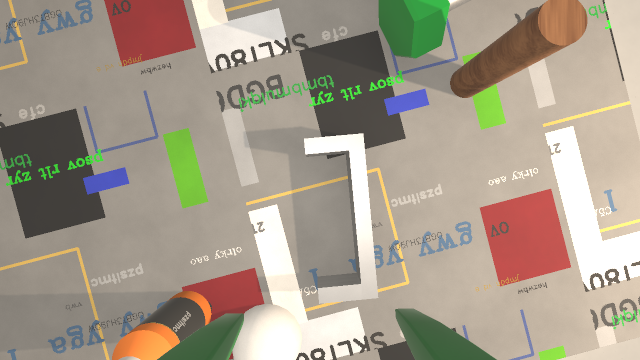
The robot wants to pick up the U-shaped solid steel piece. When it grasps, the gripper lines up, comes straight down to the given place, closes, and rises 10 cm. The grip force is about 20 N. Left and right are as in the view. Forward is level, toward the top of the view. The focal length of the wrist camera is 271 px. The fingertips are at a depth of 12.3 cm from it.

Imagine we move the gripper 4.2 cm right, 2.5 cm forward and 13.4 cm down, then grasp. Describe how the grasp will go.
It's held firmly, and lifts cleanly.
